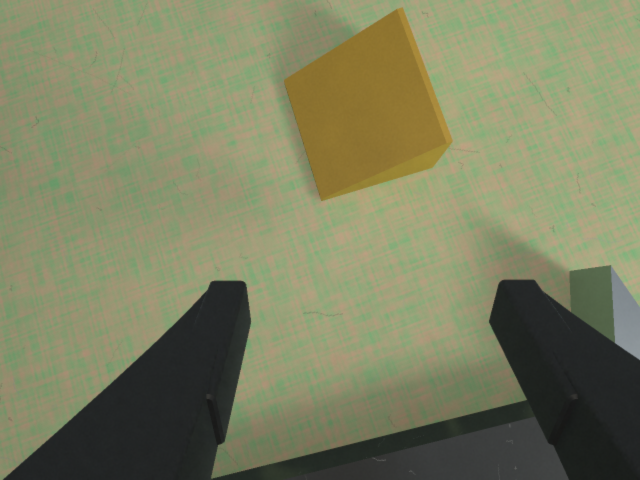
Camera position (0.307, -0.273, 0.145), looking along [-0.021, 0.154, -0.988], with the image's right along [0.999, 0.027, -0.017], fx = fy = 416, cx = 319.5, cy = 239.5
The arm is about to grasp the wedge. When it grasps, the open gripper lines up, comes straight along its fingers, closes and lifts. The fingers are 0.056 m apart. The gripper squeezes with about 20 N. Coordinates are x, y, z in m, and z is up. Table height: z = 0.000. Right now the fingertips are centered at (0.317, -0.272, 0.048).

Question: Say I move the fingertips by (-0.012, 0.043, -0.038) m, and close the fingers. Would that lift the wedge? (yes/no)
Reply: no
